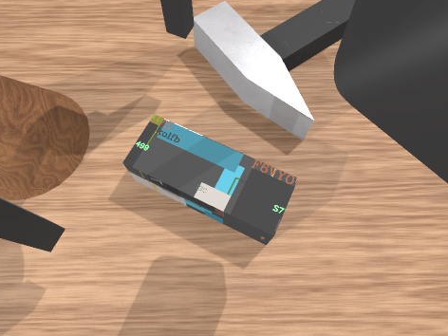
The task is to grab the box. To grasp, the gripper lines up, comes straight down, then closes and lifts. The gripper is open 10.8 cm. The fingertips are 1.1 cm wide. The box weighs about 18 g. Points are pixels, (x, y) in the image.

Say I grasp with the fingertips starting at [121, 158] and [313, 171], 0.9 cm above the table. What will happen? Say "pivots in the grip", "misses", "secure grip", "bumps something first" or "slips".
slips
